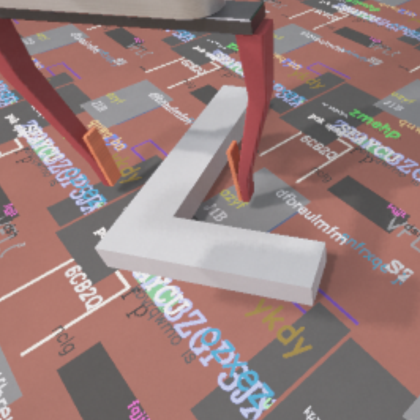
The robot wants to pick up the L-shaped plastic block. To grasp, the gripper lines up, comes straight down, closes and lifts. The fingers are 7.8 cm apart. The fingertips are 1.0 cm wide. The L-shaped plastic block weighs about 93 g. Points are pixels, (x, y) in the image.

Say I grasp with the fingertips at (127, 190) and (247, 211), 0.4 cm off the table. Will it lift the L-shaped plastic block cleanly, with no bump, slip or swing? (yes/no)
yes
